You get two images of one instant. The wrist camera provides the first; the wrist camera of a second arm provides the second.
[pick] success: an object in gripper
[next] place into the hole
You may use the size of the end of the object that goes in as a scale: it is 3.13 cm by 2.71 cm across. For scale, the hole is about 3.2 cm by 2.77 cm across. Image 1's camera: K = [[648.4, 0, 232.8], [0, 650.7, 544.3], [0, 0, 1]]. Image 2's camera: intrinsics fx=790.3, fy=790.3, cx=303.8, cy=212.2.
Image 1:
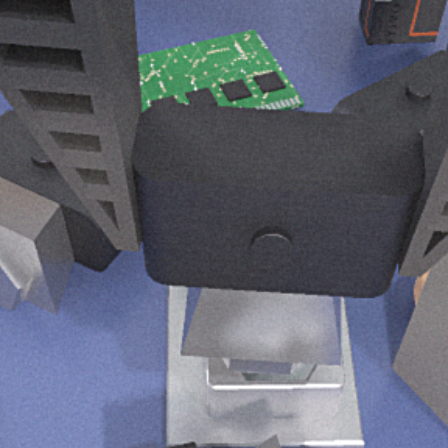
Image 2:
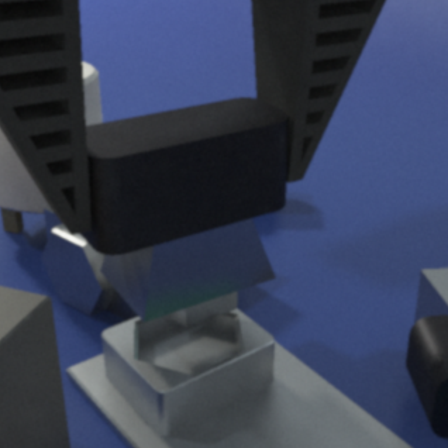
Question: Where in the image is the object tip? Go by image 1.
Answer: (261, 333)
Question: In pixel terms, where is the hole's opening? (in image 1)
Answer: (273, 337)
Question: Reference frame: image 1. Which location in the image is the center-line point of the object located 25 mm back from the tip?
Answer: (268, 257)
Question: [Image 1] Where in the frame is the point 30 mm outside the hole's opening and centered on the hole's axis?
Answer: (283, 250)
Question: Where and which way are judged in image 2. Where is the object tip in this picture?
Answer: (188, 295)
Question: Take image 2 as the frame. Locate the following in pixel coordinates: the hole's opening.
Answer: (188, 335)
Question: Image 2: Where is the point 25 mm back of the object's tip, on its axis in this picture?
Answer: (185, 217)
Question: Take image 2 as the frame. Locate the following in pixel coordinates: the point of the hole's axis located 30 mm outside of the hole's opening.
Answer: (185, 242)
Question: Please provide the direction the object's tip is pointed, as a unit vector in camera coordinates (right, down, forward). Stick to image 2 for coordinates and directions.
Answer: [-0.04, 0.89, 0.46]
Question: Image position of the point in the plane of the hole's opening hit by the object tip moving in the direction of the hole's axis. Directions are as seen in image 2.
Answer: (189, 320)
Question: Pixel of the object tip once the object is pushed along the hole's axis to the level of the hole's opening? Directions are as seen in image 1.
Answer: (259, 354)
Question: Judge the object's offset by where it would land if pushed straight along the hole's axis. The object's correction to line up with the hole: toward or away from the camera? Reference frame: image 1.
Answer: Away
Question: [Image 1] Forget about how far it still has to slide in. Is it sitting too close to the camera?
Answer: Yes
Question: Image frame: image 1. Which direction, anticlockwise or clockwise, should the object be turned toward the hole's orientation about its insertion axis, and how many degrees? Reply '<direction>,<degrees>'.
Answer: anticlockwise,5
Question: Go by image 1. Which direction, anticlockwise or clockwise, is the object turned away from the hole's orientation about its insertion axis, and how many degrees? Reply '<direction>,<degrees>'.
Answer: clockwise,5
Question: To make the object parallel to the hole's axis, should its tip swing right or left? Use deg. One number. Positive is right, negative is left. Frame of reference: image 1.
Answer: 0
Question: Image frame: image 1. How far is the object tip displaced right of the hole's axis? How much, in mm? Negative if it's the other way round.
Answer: -3
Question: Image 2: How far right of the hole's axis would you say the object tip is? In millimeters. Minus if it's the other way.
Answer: 0
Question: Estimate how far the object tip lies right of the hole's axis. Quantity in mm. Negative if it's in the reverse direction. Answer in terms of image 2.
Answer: 0
